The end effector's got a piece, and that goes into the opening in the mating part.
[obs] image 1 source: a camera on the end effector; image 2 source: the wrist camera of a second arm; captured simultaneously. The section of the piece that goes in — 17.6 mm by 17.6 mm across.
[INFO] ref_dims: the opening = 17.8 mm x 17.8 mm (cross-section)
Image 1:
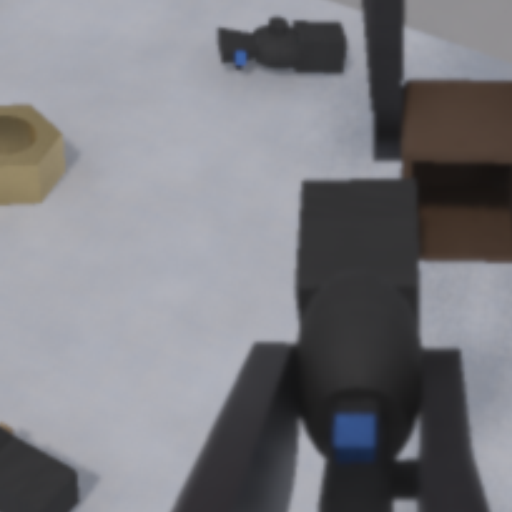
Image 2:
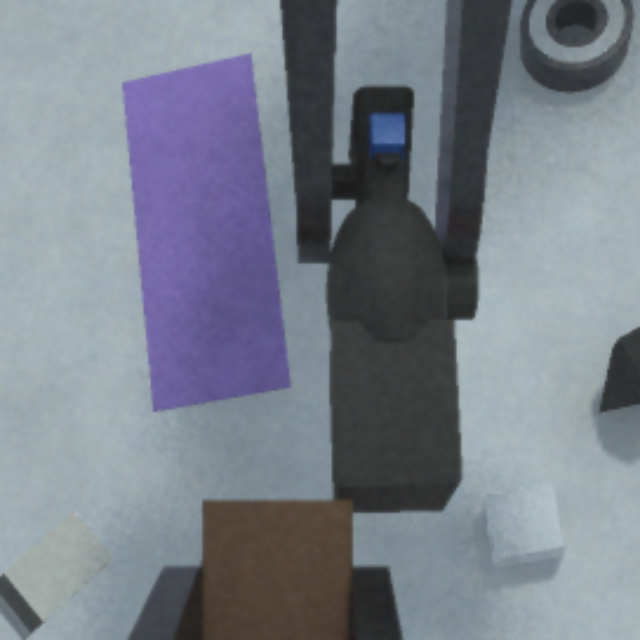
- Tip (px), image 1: (360,219)
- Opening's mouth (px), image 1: (465,210)
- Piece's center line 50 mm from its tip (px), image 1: (358,476)
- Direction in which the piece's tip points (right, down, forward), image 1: [-0.02, -0.76, 0.65]
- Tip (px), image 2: (394,500)
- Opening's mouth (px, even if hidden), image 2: (280,508)
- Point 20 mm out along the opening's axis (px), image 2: (280,372)
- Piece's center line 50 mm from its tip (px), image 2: (382,185)
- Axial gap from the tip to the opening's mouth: 1.4 mm
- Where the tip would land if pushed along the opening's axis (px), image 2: (394,509)
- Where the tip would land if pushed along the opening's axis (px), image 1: (360,215)
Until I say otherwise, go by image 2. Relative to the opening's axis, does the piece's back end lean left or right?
Left
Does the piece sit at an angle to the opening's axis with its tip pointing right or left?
Right
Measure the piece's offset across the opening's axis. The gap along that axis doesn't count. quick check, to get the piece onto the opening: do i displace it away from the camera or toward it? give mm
toward the camera, 1.5 mm
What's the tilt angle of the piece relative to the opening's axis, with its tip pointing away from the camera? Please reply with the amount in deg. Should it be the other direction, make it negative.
-7
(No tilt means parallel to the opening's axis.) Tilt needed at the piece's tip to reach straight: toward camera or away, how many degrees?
Away, 7°
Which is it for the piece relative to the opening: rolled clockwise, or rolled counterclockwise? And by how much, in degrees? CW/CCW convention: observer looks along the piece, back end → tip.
Counterclockwise, 2°
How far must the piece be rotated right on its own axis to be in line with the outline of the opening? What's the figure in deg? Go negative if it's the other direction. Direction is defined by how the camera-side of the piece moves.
-2
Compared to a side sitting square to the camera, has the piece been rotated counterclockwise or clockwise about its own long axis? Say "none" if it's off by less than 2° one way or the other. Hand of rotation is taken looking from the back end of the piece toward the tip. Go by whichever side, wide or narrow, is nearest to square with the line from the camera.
Counterclockwise
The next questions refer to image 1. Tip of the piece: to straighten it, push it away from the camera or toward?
Away
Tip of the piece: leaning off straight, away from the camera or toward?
Toward
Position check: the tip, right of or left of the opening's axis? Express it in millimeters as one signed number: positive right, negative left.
-16.8
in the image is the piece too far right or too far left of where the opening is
too far left
